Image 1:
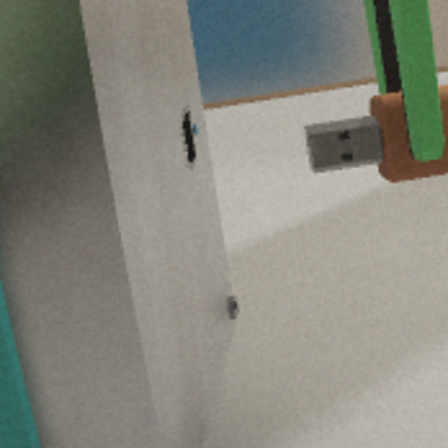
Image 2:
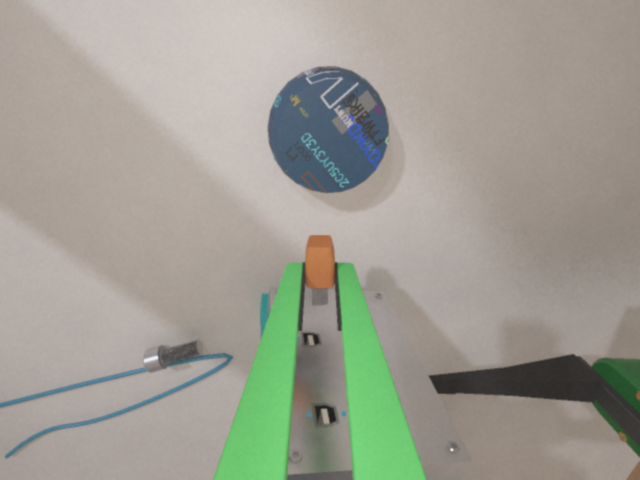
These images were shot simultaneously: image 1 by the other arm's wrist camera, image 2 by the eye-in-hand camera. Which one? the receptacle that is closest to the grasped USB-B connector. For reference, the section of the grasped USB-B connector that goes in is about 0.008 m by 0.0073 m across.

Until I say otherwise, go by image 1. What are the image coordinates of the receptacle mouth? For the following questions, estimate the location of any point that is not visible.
(188, 138)
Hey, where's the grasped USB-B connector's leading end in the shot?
(309, 150)
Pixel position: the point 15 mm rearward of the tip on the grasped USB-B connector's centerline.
(396, 136)
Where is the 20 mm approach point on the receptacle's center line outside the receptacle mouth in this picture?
(304, 124)
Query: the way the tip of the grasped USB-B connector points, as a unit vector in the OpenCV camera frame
[-0.99, 0.15, -0.03]
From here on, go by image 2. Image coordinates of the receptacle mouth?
(311, 339)
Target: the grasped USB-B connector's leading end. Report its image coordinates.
(319, 300)
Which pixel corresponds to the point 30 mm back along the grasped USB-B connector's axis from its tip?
(319, 245)
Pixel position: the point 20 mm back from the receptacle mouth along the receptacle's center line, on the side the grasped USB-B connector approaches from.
(317, 306)
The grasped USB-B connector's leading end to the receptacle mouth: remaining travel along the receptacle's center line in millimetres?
20.4 mm
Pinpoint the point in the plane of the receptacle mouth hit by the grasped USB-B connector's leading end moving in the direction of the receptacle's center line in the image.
(313, 333)
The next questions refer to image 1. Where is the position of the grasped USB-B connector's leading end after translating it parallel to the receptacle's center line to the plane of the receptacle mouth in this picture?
(190, 163)
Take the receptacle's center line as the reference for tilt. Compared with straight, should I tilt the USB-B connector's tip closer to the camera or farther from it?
Farther from the camera.
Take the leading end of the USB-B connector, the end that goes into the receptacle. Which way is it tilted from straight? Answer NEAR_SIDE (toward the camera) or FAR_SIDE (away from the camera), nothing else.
NEAR_SIDE
